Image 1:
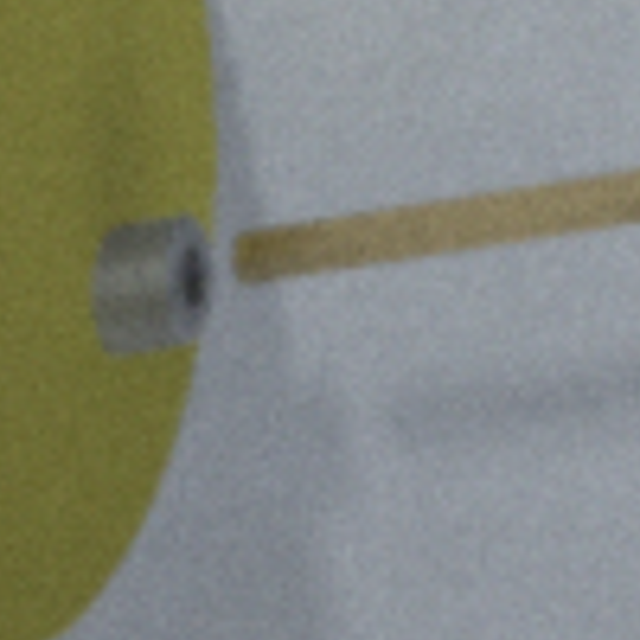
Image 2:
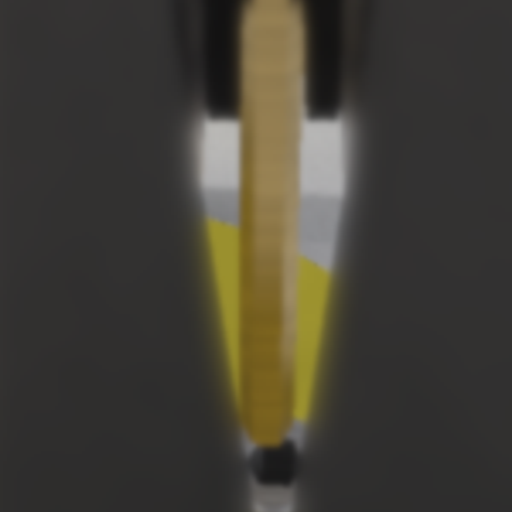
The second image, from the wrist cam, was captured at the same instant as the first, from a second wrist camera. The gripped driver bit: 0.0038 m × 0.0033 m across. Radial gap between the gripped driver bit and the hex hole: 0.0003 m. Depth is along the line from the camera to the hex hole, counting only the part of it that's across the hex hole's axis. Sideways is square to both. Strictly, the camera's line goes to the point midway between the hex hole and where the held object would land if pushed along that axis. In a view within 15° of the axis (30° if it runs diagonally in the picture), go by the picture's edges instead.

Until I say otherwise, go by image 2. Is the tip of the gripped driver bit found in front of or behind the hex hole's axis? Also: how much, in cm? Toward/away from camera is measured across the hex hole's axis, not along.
behind, 0.03 cm

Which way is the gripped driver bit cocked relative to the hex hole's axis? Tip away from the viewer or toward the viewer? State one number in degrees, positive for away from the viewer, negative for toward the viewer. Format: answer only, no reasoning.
0
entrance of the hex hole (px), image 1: [194, 277]
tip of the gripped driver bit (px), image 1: [239, 258]
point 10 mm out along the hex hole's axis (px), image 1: [332, 254]
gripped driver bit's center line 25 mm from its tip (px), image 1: [588, 202]
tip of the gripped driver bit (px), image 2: [266, 426]
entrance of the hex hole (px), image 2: [276, 460]
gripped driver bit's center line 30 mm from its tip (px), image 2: [270, 109]
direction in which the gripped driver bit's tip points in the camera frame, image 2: [-0.01, 0.82, 0.58]
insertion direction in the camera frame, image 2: [0.00, 0.82, 0.58]
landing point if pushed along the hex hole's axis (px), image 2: [266, 456]
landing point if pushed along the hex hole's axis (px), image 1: [193, 265]
